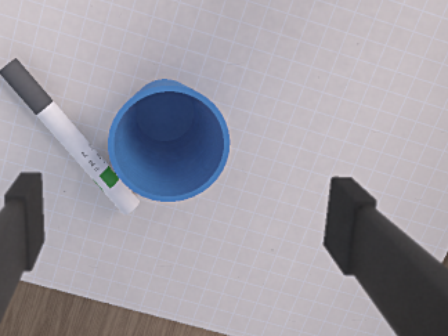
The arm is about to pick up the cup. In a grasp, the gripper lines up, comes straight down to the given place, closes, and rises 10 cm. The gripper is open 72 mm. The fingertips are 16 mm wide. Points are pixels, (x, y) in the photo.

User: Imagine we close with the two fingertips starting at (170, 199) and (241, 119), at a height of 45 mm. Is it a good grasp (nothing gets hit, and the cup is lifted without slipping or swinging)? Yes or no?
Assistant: No
